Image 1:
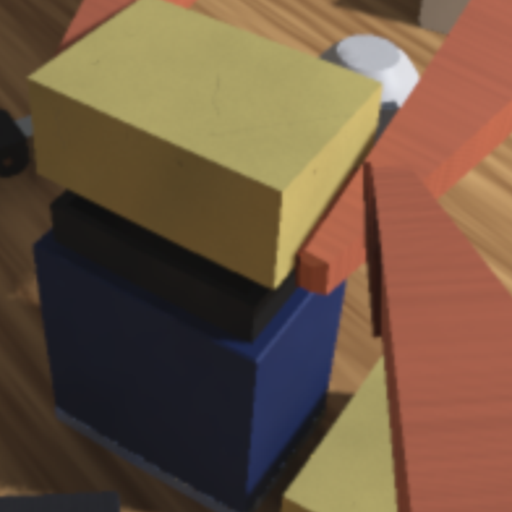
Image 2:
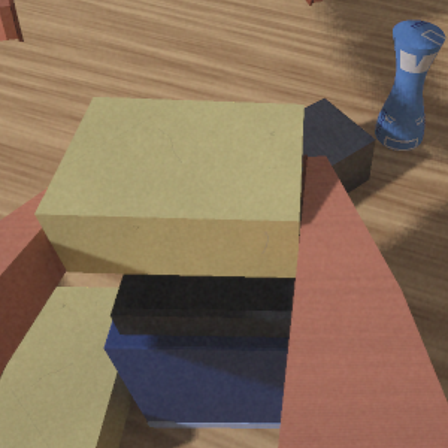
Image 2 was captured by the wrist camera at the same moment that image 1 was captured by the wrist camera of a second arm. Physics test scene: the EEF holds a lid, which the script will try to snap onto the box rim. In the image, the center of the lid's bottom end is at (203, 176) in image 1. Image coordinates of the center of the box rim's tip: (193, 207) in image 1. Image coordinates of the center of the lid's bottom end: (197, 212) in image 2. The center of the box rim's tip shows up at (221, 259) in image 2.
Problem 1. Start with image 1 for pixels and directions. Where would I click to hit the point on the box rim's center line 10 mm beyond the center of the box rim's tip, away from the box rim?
(194, 172)
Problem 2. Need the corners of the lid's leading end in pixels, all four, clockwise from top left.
(37, 174), (148, 85), (368, 178), (273, 291)
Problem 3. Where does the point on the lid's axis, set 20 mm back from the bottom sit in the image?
(205, 95)
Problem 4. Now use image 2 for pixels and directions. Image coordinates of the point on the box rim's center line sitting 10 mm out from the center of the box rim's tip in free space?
(217, 239)
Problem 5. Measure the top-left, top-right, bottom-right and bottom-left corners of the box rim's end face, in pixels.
(144, 208), (313, 212), (311, 319), (109, 315)
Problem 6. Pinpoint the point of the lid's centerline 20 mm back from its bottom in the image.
(187, 162)
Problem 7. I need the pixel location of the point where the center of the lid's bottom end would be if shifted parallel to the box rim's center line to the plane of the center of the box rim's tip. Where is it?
(204, 244)
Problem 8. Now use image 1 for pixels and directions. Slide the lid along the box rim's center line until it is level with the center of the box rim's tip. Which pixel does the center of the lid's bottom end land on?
(202, 230)
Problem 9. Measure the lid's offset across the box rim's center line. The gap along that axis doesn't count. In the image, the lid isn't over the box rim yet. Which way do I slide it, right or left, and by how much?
Left, 1.9 mm
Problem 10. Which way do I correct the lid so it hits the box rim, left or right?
left
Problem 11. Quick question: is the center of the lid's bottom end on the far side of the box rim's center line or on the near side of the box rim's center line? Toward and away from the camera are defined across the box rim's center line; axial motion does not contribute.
Near side
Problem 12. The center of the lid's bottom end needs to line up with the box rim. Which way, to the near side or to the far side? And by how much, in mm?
Far side, 7.1 mm
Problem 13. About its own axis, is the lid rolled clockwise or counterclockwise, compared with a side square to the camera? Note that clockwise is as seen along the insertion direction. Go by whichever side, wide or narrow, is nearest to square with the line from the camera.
Clockwise
